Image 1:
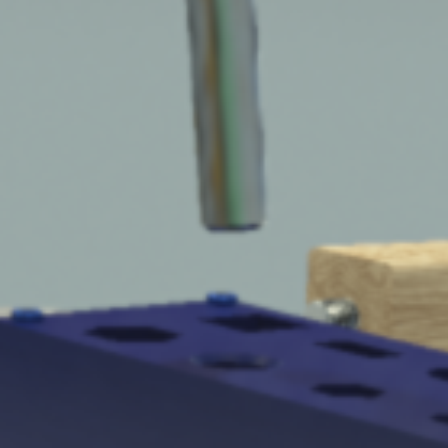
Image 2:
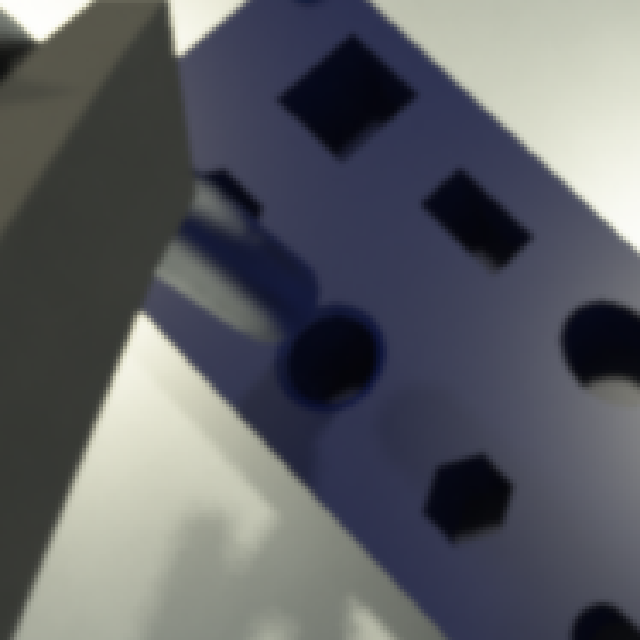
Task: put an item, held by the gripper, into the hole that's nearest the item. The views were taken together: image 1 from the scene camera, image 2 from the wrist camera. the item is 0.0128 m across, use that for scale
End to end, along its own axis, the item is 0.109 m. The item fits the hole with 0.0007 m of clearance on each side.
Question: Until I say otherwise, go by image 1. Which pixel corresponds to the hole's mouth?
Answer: (235, 361)
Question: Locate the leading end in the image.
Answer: (235, 228)
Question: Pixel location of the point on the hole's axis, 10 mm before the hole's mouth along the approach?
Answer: (238, 308)
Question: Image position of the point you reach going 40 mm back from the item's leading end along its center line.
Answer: (221, 15)
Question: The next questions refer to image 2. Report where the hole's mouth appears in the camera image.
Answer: (330, 357)
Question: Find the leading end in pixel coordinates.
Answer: (278, 300)
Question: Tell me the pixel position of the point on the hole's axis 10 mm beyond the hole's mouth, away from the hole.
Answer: (314, 339)
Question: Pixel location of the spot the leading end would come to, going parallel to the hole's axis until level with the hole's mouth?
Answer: (322, 346)
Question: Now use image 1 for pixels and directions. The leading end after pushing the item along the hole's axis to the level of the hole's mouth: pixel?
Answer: (229, 359)
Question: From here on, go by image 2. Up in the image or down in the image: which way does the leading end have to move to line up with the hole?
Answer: Down
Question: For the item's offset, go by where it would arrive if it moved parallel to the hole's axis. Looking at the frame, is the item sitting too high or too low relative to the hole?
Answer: Too high
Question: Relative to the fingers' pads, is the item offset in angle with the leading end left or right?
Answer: Right
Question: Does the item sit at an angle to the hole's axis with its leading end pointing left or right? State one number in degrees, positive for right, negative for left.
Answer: +6
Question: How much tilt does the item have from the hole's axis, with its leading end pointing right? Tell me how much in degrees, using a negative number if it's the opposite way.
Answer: +6
